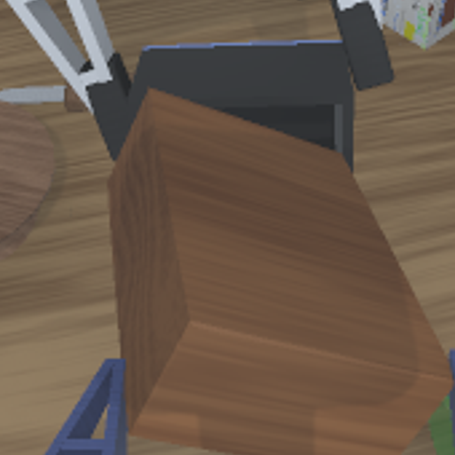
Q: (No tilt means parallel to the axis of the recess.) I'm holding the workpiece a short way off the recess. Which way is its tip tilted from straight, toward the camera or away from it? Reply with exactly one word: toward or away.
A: away
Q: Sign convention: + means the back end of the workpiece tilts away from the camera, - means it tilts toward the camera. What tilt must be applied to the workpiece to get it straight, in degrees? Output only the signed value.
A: +2
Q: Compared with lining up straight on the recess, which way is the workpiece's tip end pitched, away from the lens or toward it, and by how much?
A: Away from the lens, 2°
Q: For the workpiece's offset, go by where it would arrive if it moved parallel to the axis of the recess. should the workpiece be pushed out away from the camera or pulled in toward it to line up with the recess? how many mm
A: pushed out away from the camera, 6.5 mm
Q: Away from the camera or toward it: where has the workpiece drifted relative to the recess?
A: Toward it
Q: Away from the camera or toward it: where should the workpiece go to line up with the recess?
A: Away from it
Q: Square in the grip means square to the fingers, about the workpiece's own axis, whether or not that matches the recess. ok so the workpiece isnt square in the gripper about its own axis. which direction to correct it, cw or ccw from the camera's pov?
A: ccw
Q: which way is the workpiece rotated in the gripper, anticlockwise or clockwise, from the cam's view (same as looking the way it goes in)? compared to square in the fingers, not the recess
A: clockwise
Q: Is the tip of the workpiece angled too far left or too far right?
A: Too far left
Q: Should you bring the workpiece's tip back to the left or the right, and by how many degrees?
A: The right, 11°
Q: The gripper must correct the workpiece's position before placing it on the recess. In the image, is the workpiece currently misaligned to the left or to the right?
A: To the left
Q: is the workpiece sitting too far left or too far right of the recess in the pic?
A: too far left
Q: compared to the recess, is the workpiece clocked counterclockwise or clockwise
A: clockwise
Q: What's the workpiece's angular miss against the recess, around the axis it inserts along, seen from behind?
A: 28 degrees clockwise
